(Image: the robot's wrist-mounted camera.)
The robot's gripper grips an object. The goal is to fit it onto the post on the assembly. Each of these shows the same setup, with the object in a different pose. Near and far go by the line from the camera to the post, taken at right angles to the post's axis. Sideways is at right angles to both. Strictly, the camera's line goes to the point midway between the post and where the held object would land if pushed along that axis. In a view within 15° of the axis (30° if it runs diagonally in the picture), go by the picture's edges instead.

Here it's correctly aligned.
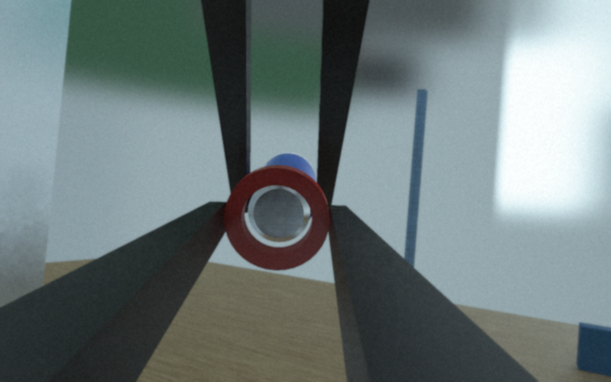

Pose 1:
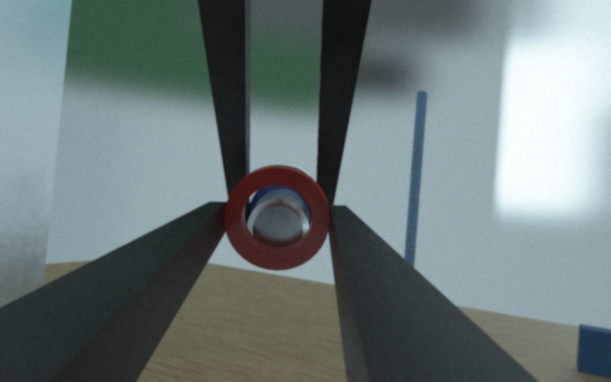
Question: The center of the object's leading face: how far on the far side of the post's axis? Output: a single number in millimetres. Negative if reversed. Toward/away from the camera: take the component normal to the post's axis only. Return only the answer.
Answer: -5.5
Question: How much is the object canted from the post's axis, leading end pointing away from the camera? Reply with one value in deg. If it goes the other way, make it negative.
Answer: 0.0
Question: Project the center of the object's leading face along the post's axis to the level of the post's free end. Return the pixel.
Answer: (278, 214)
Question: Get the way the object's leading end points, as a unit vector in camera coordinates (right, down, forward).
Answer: [0.01, -0.19, 0.98]

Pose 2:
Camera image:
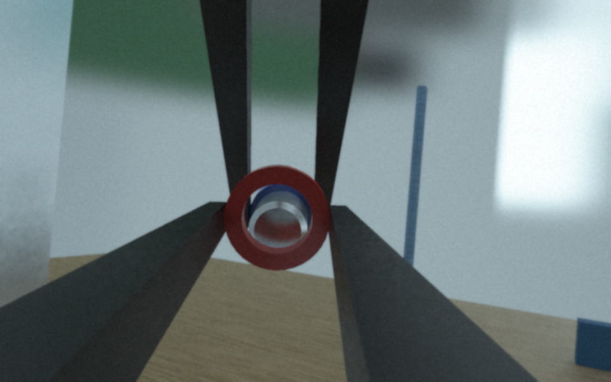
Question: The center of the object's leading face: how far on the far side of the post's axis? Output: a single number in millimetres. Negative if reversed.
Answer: -8.2
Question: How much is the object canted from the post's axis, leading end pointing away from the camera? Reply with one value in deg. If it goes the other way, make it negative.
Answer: +3.7
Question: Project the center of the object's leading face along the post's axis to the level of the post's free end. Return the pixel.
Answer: (279, 208)
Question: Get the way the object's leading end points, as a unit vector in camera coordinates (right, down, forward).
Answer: [-0.02, -0.14, 0.99]

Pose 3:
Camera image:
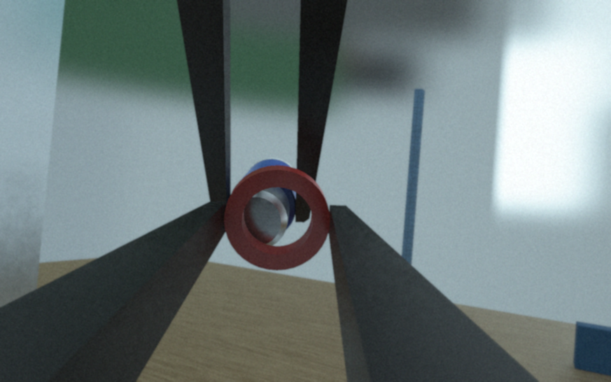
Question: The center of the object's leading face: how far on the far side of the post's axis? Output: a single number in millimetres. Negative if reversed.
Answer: -5.2
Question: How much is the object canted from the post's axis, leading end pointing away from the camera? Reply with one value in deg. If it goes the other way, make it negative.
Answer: -2.4
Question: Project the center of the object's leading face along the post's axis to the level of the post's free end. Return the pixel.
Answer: (278, 213)
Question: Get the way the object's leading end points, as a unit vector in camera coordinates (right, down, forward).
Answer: [-0.05, -0.25, 0.97]

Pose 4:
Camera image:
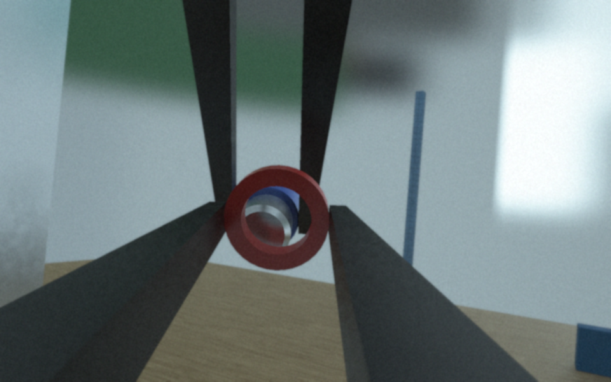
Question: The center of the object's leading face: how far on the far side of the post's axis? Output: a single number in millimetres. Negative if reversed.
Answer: -11.0
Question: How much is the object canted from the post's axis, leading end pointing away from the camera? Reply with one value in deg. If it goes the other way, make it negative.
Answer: -2.5
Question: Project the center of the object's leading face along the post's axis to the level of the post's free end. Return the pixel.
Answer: (280, 208)
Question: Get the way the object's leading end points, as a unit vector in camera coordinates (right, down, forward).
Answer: [0.04, -0.22, 0.97]

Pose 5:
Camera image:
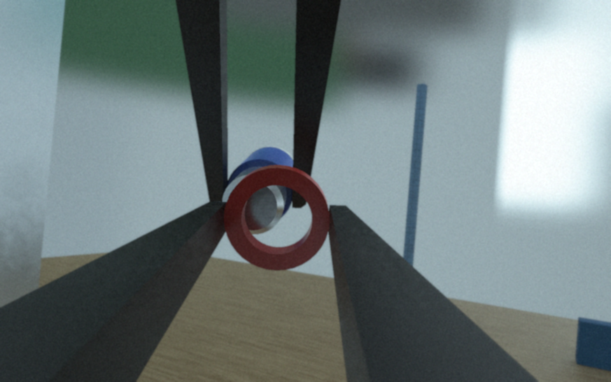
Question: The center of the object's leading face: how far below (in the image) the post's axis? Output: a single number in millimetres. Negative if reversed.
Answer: +2.1
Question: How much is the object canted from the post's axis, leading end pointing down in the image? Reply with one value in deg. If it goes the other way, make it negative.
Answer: +0.6
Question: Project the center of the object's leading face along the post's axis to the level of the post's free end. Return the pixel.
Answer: (278, 212)
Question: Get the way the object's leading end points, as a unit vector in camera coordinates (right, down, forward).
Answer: [0.01, -0.19, 0.98]

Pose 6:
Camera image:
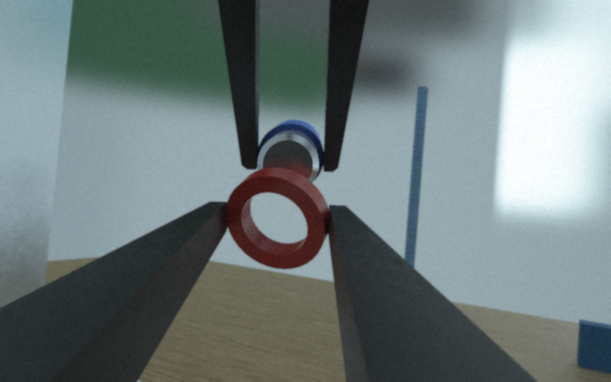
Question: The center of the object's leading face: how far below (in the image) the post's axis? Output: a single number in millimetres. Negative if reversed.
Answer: +15.0
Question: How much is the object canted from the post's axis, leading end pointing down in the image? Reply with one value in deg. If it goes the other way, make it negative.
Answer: -14.0
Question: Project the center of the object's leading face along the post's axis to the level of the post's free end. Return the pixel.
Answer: (282, 209)
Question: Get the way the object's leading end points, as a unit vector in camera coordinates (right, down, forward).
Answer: [0.29, -0.41, 0.86]

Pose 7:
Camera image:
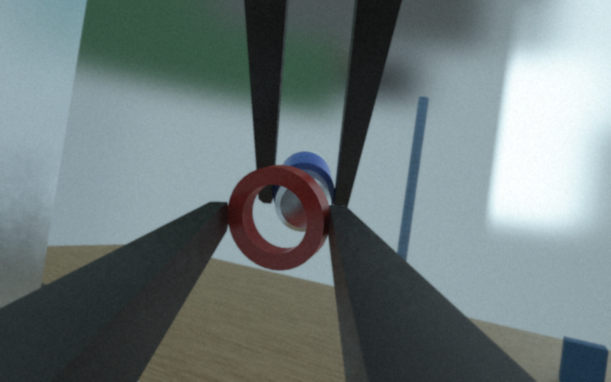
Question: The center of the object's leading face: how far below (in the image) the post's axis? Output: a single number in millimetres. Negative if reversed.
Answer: -0.6
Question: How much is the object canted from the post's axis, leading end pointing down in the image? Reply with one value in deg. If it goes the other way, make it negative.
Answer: +1.7
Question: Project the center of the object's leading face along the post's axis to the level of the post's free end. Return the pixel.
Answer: (285, 204)
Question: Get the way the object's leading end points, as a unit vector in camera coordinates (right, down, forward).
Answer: [0.35, -0.15, 0.92]
